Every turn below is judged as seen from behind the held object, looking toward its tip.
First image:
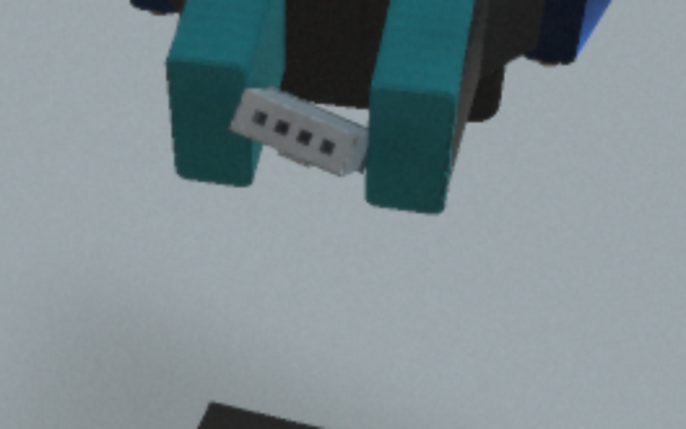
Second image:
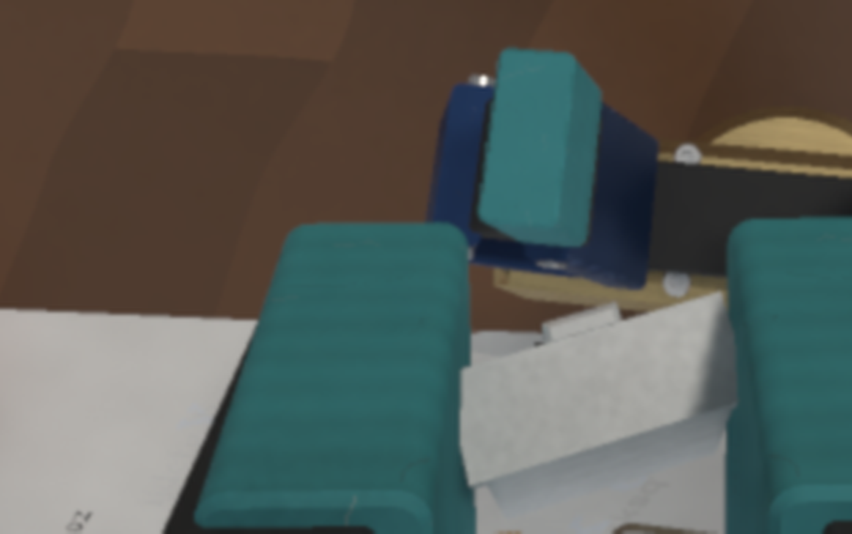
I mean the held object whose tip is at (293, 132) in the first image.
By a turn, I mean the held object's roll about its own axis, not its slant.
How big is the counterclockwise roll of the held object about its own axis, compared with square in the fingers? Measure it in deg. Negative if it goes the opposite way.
15
